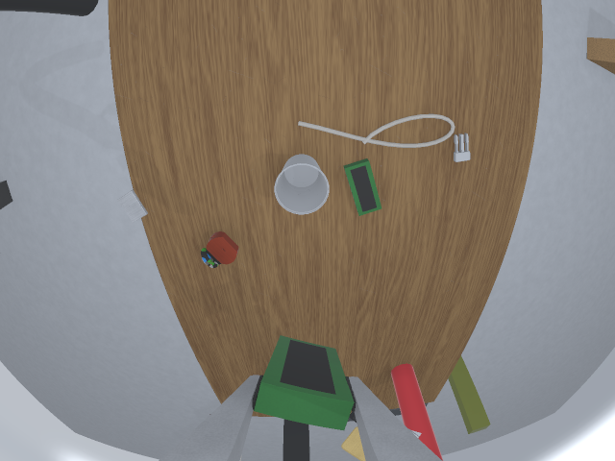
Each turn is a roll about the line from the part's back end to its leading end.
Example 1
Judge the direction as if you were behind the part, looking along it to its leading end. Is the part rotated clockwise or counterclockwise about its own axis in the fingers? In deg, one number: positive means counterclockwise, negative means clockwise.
-13.3
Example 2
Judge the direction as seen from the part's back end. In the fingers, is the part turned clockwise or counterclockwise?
clockwise
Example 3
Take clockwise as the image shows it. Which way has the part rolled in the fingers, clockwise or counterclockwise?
clockwise
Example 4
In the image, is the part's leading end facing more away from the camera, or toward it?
away
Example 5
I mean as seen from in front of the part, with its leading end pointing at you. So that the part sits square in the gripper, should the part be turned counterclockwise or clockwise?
clockwise
